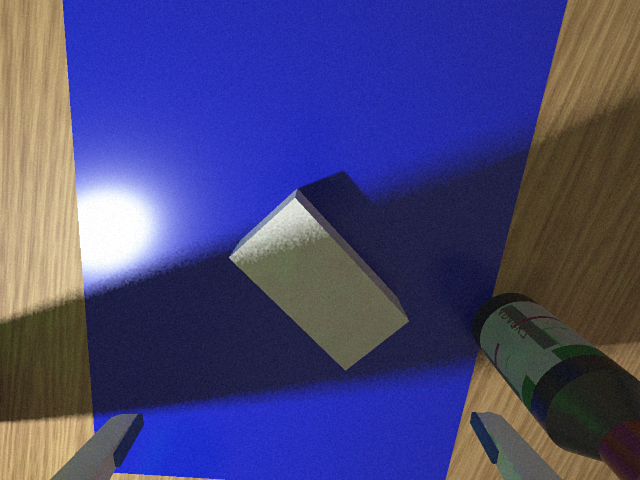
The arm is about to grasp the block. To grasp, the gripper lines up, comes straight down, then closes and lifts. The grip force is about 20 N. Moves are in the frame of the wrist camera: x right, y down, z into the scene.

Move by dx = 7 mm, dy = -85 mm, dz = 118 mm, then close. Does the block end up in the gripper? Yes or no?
No

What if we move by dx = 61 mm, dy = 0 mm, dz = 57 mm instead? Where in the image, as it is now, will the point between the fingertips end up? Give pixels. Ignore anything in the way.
[442, 360]
